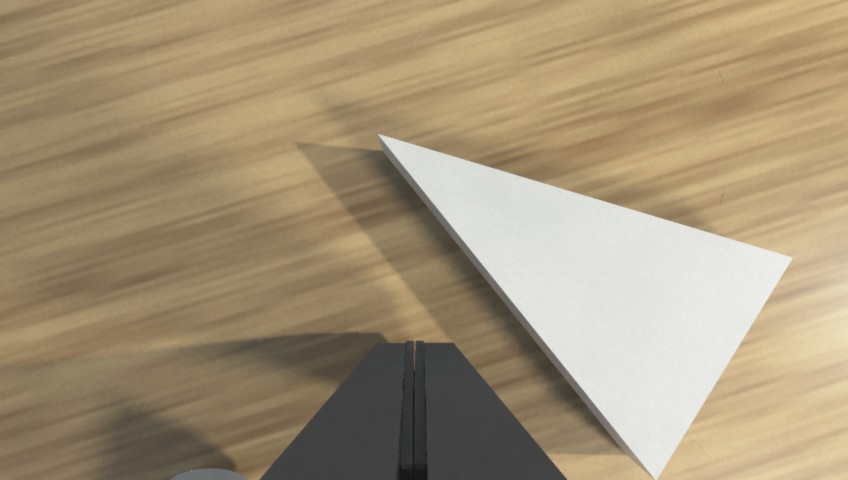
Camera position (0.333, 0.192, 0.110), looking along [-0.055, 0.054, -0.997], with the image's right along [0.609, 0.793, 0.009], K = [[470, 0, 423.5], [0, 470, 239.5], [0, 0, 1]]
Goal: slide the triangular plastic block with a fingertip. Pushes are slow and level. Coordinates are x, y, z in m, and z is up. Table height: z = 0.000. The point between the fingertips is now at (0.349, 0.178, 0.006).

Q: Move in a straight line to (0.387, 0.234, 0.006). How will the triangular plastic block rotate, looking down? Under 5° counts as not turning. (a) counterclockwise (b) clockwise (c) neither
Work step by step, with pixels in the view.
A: The push goes from (415, 375) to (724, 354).
In the view, it goes mostly right.
The center of mass is at (595, 286).
The push's line passes below the center of mass.
Pushing right, below the center of mass, turns it counterclockwise.
Answer: a

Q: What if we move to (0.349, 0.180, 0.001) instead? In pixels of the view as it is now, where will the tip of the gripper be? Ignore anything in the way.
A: (422, 365)
